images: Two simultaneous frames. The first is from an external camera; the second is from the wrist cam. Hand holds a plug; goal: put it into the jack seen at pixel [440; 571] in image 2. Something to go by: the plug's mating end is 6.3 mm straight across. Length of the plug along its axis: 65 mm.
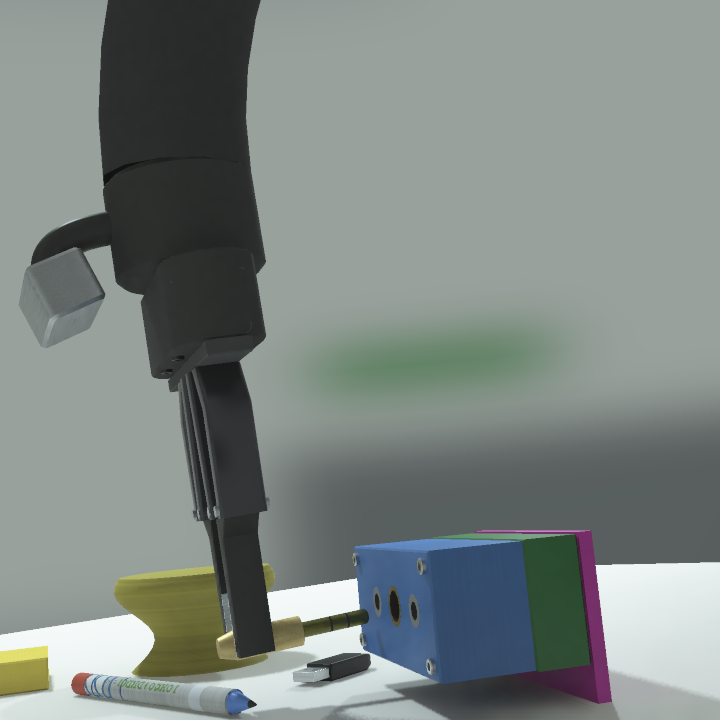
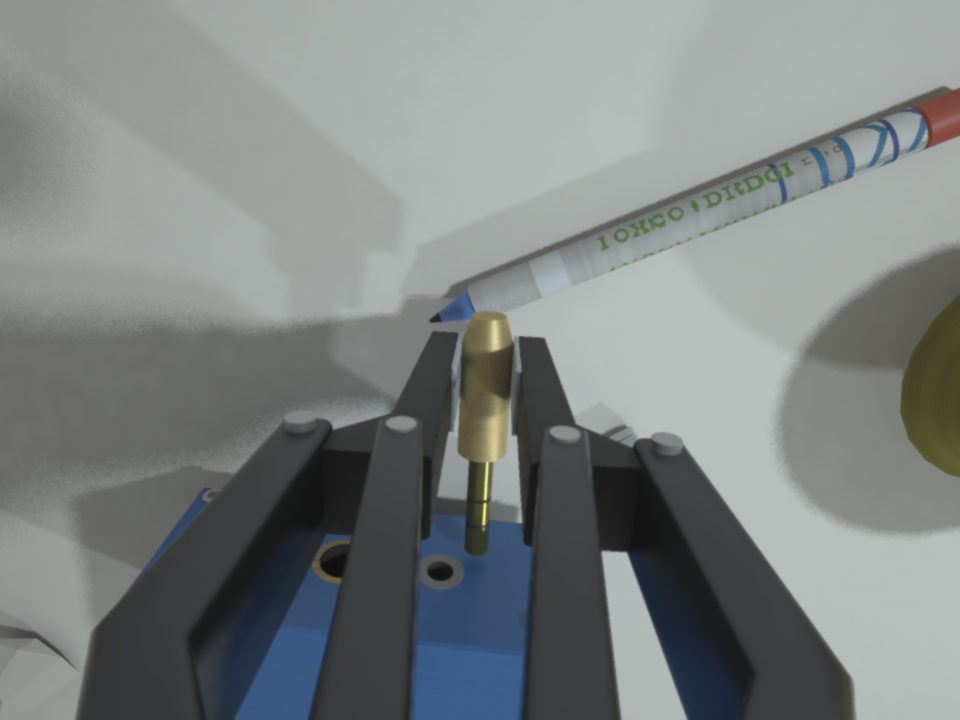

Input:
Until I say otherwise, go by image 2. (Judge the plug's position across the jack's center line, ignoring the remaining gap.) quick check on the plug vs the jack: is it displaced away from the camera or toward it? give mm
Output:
away from the camera, 6.2 mm
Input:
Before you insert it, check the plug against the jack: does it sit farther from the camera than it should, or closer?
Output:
Farther
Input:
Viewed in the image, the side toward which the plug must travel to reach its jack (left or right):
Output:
Left
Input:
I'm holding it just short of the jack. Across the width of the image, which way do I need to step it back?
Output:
To the left.
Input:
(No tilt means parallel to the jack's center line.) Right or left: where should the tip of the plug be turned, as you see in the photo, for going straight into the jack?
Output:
left
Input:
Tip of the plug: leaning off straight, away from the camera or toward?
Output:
Toward
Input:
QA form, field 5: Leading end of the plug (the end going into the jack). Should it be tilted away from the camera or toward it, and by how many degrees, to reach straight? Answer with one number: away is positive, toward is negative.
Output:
4.9°
